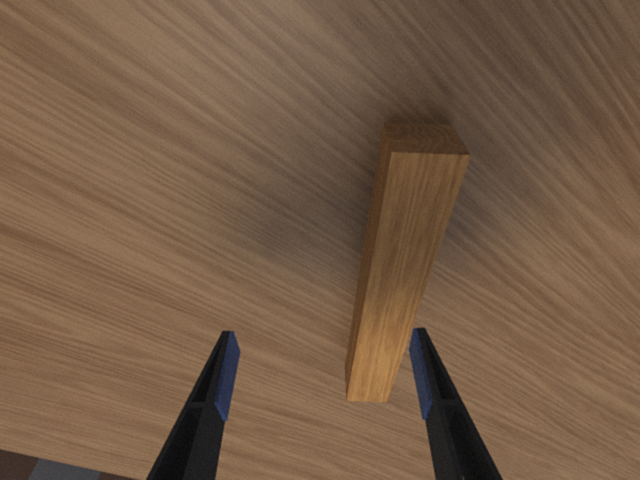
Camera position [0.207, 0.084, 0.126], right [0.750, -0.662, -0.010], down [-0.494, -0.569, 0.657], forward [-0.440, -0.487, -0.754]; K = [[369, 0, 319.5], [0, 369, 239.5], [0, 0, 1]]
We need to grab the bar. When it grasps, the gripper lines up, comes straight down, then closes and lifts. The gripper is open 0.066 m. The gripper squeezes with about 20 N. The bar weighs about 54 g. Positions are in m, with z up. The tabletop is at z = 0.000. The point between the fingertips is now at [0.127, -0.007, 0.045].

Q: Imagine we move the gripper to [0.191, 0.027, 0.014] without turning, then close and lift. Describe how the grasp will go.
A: It's held firmly, and lifts cleanly.

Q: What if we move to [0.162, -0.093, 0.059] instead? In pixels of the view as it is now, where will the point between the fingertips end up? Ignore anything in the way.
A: [519, 426]

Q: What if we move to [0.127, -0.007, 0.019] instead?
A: [323, 287]

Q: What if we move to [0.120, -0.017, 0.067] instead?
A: [326, 410]

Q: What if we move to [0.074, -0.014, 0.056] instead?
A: [240, 413]

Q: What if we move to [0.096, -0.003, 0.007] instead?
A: [270, 292]

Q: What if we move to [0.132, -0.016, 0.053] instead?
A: [350, 363]
